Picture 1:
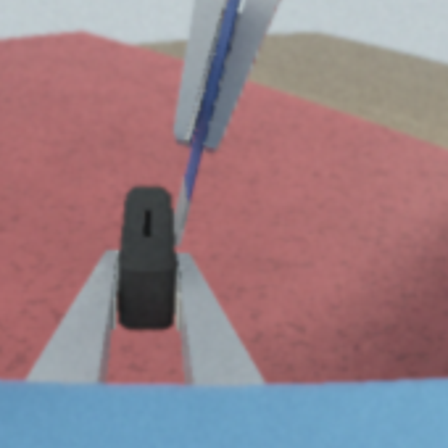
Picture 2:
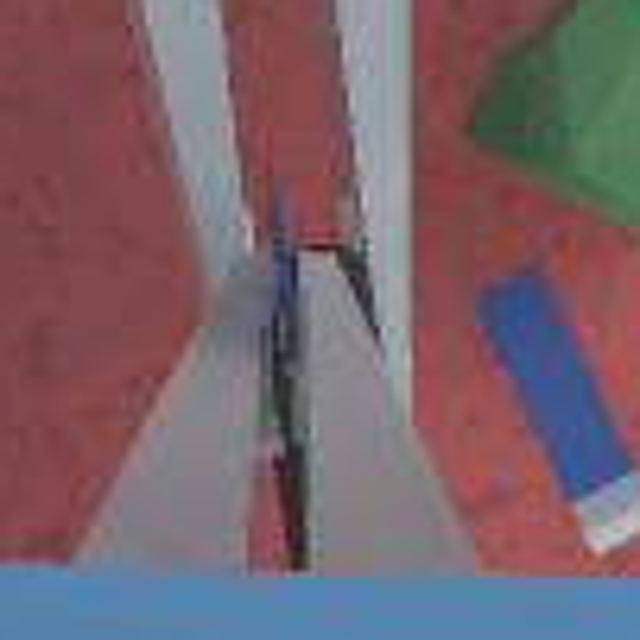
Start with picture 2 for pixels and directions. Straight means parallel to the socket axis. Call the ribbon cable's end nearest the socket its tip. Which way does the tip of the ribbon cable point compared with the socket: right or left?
Right

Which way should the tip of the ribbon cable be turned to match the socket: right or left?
Left

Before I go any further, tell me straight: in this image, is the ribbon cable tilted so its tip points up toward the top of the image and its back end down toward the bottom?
Yes

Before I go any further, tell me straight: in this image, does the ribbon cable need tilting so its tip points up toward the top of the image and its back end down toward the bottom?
No

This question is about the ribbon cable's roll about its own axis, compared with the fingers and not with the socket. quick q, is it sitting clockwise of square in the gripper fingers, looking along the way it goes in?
no

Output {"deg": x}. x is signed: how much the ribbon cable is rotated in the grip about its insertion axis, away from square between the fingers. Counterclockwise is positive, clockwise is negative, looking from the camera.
{"deg": 11}

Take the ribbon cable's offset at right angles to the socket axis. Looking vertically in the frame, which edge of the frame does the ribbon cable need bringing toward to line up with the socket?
The bottom edge

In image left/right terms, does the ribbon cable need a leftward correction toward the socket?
No

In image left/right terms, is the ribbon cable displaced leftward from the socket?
Yes

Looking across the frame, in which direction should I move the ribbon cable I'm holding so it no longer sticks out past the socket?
To the right.
